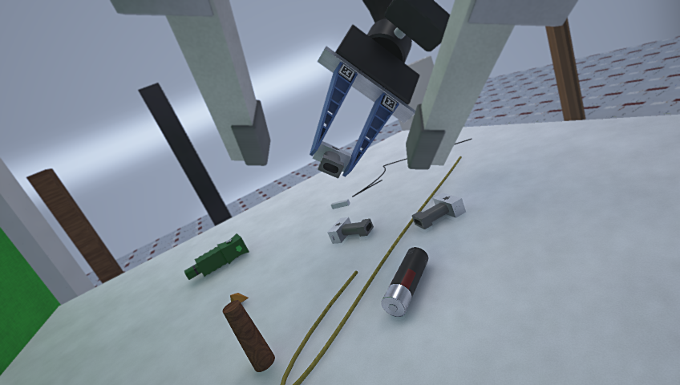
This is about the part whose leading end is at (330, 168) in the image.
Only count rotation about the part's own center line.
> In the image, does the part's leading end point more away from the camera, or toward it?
toward
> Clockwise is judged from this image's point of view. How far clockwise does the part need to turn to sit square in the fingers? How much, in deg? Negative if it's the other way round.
10
